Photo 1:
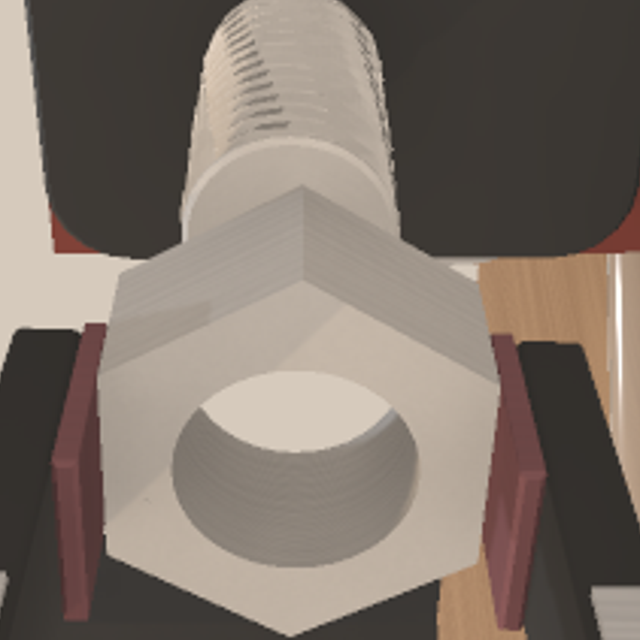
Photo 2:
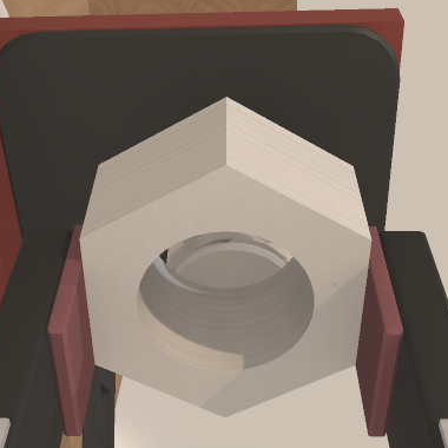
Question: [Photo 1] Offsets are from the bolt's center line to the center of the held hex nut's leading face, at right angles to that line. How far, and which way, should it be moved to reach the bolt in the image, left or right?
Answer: 0.7 mm left
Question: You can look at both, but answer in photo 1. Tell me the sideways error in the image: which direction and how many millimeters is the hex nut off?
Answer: Right, 0.7 mm
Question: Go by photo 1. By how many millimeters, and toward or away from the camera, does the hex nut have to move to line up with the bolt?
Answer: 15.5 mm toward the camera.
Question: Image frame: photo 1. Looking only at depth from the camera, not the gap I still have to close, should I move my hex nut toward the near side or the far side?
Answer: Toward the near side.
